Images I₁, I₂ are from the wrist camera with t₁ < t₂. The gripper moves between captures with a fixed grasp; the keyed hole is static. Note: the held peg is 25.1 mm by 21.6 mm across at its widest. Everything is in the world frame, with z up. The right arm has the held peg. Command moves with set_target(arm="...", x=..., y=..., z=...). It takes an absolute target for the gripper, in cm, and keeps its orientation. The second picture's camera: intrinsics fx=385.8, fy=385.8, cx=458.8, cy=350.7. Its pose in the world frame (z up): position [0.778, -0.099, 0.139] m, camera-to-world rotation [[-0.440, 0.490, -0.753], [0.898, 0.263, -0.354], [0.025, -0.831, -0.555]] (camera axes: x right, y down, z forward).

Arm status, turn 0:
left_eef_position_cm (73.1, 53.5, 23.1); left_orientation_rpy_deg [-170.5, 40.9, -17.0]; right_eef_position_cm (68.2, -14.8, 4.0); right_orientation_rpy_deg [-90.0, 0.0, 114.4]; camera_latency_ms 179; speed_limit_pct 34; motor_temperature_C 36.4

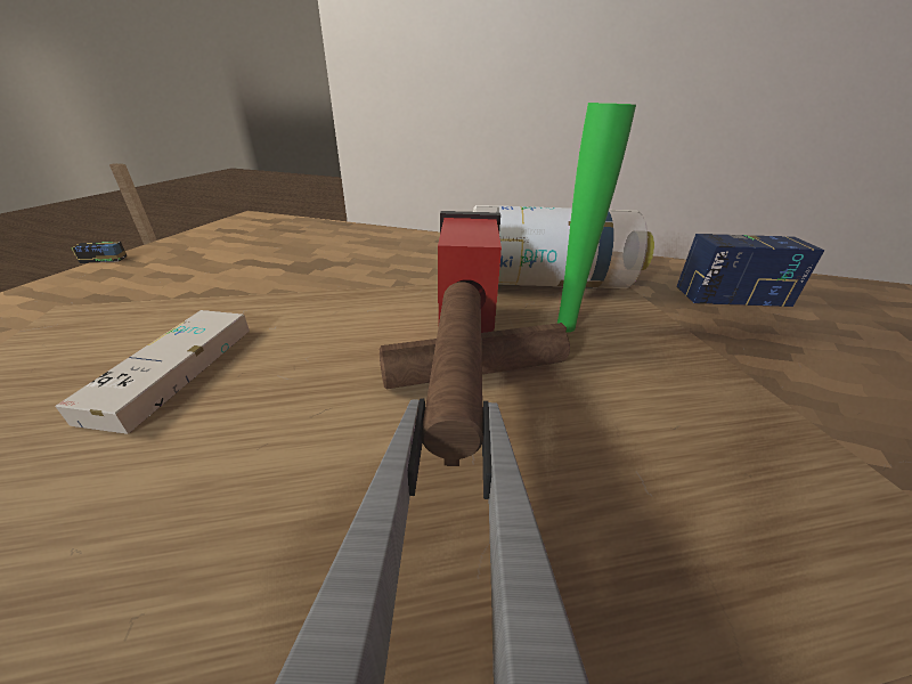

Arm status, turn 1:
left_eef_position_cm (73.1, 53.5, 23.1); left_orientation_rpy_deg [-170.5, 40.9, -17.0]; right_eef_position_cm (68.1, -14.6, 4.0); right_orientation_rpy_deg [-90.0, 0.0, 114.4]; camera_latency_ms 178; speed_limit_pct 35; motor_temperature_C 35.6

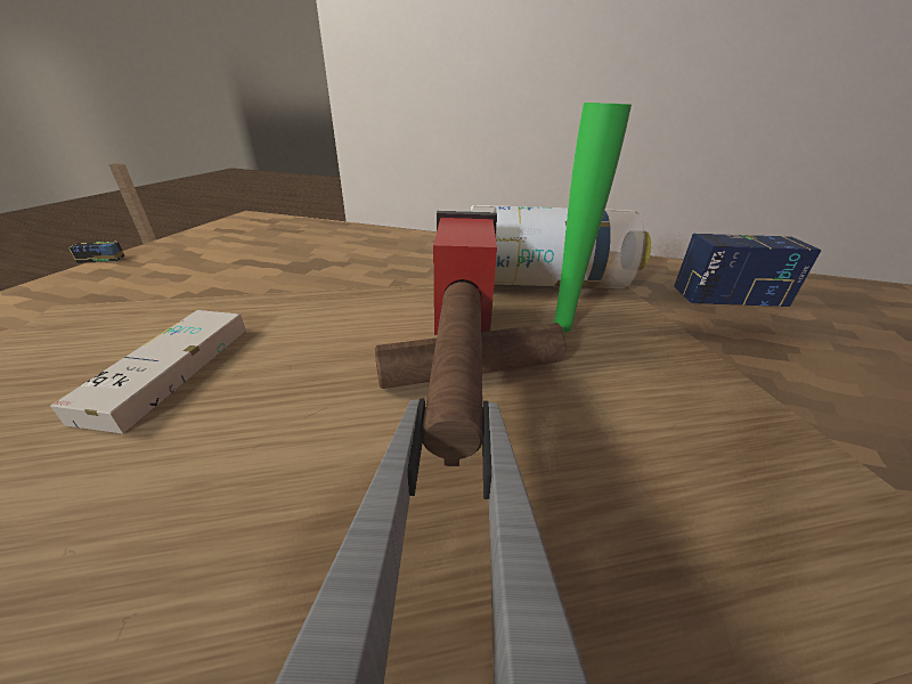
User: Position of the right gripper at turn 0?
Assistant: (68.2, -14.8, 4.0)
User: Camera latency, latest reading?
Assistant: 178 ms
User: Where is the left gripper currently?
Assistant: (73.1, 53.5, 23.1)
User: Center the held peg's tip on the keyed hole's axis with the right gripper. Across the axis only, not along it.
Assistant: set_target(arm="right", x=68.1, y=-14.6, z=4.0)
